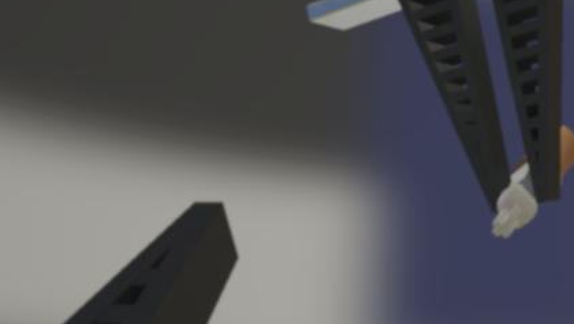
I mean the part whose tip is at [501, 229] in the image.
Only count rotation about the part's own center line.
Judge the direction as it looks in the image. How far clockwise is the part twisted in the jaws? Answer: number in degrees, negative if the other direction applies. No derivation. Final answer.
-24

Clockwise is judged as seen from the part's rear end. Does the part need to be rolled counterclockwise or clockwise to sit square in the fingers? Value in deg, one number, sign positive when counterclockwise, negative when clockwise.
24

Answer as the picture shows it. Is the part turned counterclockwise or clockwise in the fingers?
Counterclockwise
